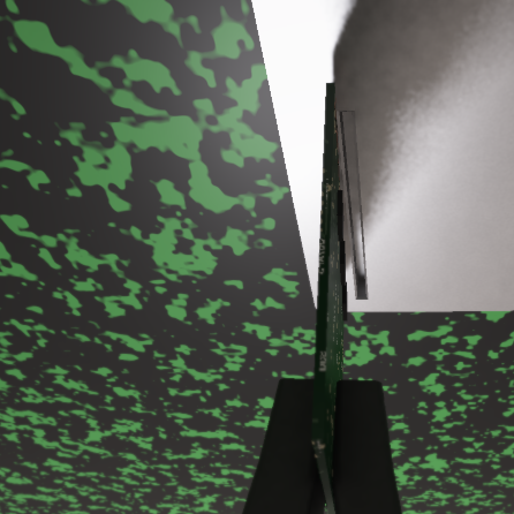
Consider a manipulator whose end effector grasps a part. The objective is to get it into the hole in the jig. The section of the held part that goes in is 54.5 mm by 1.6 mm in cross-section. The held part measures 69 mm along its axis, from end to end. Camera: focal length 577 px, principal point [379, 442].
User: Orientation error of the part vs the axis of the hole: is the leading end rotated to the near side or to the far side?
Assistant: Near side

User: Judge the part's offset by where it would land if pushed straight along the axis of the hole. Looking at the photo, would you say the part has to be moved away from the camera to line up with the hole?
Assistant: Yes

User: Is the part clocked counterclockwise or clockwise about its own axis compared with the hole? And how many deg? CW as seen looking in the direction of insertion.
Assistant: 3° clockwise

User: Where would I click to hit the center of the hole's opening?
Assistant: [355, 222]

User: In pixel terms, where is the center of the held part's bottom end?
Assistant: [337, 199]

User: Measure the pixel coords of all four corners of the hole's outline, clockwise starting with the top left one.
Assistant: [339, 113], [351, 113], [366, 298], [357, 298]

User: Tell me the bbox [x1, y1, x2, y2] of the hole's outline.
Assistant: [339, 113, 366, 298]

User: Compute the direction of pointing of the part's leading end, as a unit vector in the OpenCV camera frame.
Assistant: [-0.01, -0.93, 0.38]

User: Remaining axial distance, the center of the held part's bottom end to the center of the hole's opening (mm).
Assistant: 2.5 mm

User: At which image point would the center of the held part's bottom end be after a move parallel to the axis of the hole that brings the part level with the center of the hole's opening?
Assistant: [337, 191]
